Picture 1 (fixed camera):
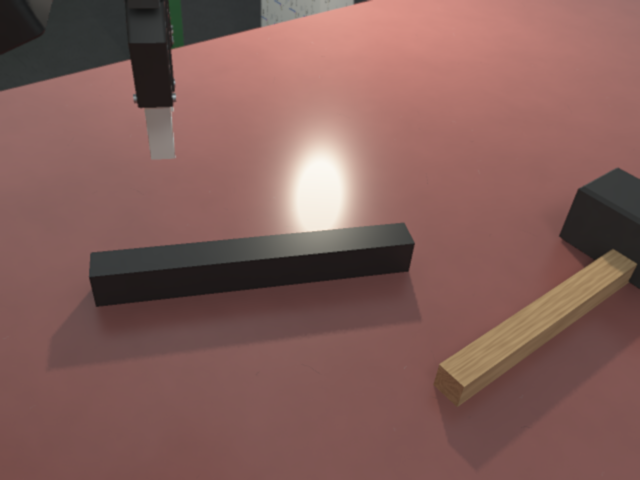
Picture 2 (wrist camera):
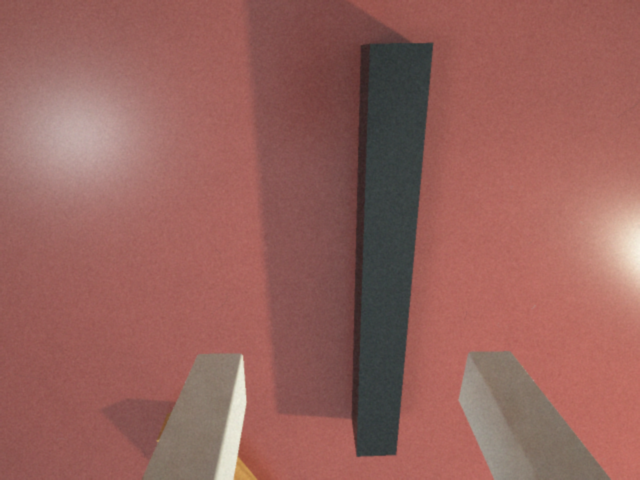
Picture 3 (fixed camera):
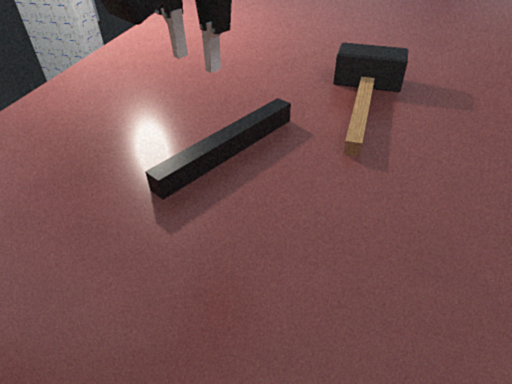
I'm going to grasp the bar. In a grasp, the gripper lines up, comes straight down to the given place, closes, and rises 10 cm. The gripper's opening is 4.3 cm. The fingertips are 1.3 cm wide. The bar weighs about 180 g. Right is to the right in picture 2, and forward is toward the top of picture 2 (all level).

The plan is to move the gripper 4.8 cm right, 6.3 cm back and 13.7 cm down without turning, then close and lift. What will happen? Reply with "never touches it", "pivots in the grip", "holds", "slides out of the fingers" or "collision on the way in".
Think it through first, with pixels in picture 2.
Open fingertips: (370, 288) and (446, 288)
Their height above the table: 1.9 cm
Way in: a finger hits the bar at (372, 310).
Answer: collision on the way in

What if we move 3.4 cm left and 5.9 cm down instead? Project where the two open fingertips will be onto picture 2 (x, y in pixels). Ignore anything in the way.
(161, 251) and (295, 251)

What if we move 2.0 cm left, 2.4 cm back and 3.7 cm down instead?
(199, 353) and (343, 352)

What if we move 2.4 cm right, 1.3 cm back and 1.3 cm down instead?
(355, 379) and (534, 377)

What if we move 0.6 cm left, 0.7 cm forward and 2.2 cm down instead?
(229, 291) and (411, 291)

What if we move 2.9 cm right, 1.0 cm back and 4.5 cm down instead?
(362, 295) and (501, 295)

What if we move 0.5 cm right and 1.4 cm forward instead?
(268, 321) and (502, 319)

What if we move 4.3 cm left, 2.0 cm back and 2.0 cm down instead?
(90, 389) and (260, 387)
